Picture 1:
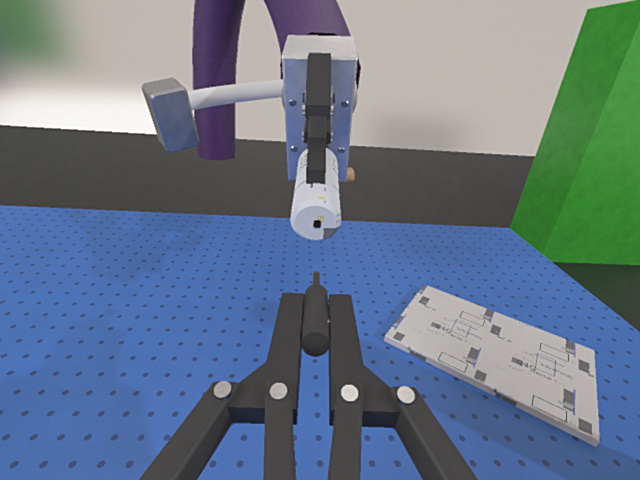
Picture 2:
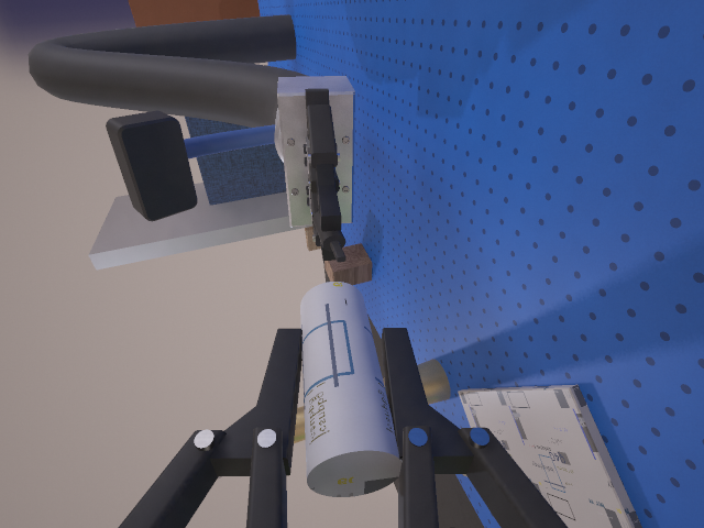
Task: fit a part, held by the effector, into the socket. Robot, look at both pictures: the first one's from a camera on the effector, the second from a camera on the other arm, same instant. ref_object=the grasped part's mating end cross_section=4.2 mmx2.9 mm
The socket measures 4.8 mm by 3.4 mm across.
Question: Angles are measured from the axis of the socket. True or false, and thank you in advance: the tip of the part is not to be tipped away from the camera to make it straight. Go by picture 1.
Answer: True

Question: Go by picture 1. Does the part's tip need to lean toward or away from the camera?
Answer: It needs to lean toward the camera.

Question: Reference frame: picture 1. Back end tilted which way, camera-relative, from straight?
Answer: Toward the camera.

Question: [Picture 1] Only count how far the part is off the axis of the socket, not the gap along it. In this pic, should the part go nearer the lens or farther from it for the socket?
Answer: Nearer
